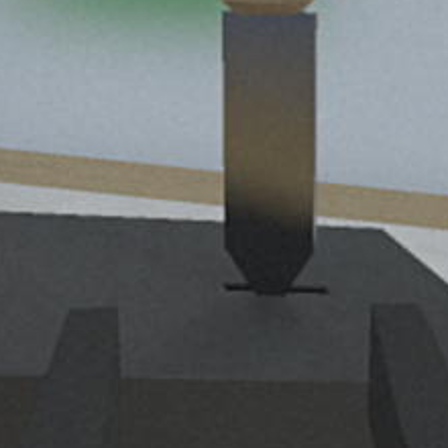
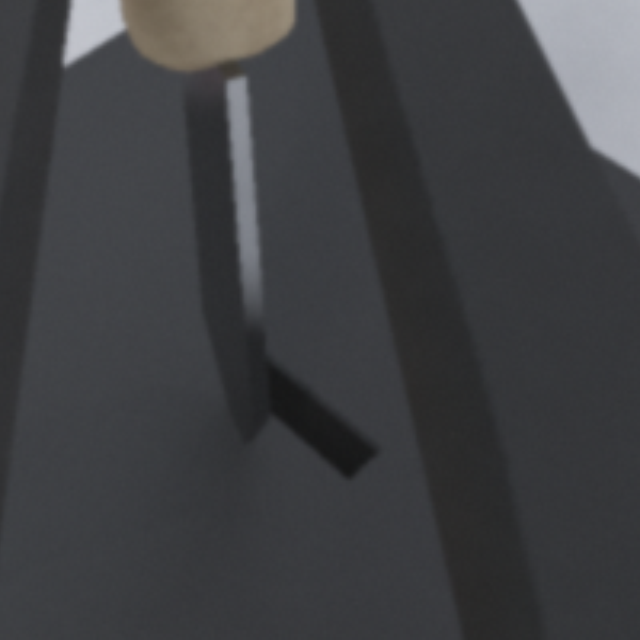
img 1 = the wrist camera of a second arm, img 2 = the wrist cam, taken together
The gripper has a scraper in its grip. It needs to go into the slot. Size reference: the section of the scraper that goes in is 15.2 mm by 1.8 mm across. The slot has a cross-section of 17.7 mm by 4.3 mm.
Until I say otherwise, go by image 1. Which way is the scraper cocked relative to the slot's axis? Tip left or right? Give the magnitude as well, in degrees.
right, 5.2°
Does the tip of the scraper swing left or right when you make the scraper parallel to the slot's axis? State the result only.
left
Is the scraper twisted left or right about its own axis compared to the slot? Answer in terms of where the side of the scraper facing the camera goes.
left
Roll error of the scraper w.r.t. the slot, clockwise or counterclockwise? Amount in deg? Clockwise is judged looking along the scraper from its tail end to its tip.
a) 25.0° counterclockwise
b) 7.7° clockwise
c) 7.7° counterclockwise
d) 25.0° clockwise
d
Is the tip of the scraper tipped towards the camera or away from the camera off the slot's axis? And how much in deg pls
away, 1.7°
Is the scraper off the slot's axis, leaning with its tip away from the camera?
yes
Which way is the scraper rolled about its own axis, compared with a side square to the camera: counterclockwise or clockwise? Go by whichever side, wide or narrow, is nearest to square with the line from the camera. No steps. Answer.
clockwise
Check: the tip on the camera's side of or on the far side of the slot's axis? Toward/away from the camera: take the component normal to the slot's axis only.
camera's side
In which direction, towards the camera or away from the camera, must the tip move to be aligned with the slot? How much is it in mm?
away, 6 mm
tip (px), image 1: (270, 295)
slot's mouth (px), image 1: (277, 288)
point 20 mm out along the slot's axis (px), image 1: (287, 173)
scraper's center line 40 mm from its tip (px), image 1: (269, 55)
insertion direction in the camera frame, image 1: [-0.09, 0.98, 0.20]
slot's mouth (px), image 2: (298, 407)
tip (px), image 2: (240, 424)
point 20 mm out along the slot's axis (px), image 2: (302, 258)
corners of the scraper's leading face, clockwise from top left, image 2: (228, 407), (236, 405), (253, 441), (244, 444)
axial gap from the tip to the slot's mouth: 0 mm
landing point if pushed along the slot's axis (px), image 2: (240, 427)
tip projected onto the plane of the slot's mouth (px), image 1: (269, 297)
